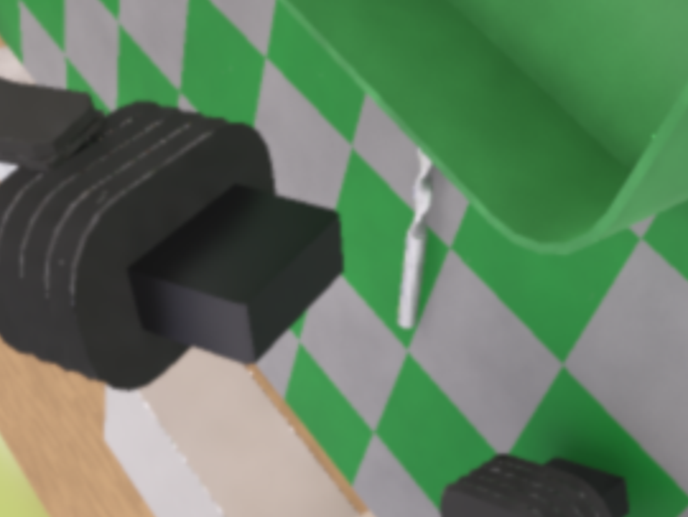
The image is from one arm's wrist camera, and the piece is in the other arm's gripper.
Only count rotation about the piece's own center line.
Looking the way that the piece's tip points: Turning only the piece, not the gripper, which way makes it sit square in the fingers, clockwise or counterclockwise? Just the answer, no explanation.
clockwise
